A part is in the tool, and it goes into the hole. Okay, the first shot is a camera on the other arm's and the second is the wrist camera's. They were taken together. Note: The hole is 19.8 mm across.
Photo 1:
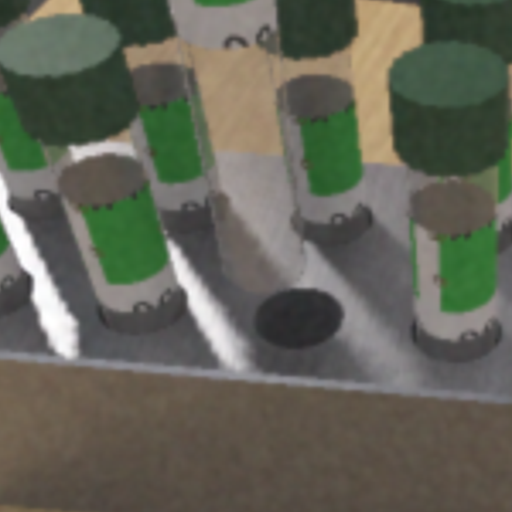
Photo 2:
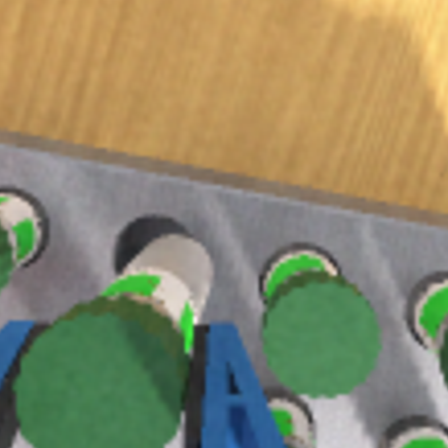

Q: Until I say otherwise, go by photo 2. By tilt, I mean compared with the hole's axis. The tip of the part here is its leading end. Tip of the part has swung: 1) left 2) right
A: 2
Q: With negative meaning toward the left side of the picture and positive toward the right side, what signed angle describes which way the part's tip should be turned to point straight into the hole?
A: -2.0°
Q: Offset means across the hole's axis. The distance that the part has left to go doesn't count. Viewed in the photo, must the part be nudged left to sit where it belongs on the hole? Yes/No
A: Yes
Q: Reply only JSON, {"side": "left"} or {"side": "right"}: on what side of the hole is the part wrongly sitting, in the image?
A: {"side": "right"}
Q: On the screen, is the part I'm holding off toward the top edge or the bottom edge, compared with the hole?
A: bottom
